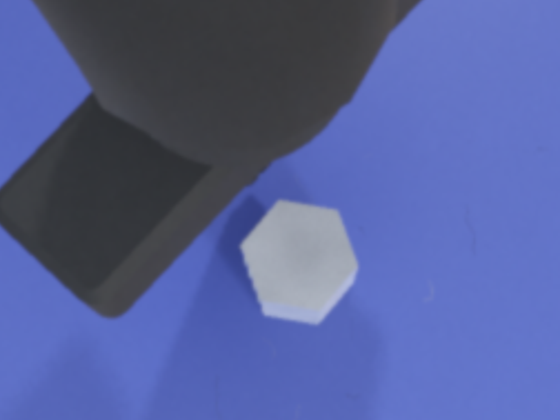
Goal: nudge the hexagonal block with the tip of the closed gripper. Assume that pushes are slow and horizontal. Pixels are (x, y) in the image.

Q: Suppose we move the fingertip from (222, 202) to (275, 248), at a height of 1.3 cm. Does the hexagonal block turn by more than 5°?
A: No.
